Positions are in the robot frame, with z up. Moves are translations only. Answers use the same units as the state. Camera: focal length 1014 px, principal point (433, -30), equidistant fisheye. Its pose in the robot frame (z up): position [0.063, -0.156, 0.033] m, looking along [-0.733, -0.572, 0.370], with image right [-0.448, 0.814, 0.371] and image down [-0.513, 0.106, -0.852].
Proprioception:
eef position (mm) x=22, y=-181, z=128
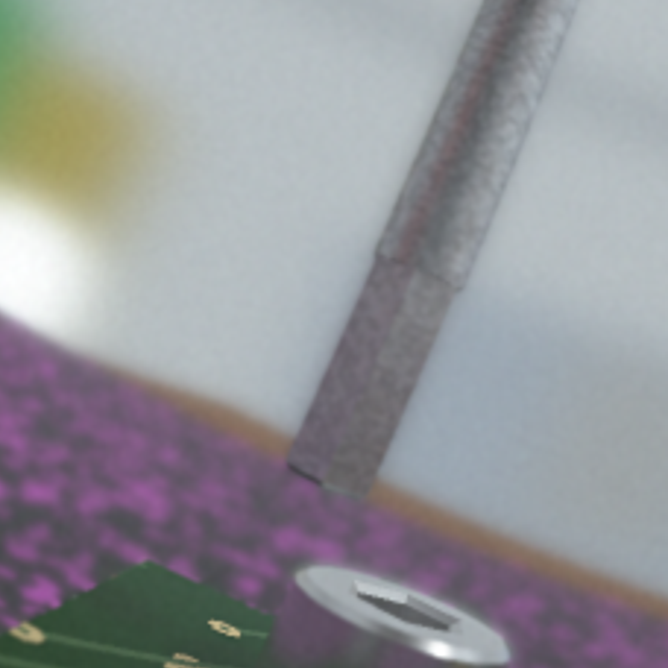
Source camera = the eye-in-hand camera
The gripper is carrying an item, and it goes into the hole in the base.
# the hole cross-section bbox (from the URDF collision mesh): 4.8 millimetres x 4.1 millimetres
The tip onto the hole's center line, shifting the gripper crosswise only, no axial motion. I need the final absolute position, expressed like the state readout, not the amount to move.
x=20, y=-176, z=128
